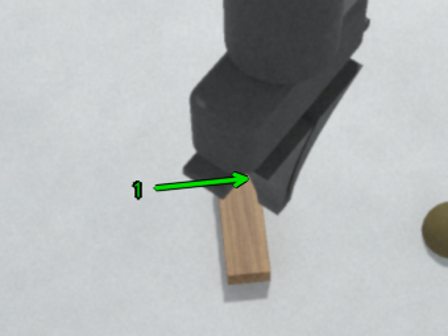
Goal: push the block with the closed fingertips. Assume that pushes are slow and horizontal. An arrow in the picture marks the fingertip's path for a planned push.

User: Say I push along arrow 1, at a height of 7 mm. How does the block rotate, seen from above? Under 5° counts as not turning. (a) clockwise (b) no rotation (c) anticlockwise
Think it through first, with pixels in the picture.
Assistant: The push goes from [156, 188] to [245, 178].
In the picture, it goes mostly right.
The center of mass is at [243, 226].
The push's line passes above the center of mass.
Pushing right, above the center of mass, turns it clockwise.
Answer: a
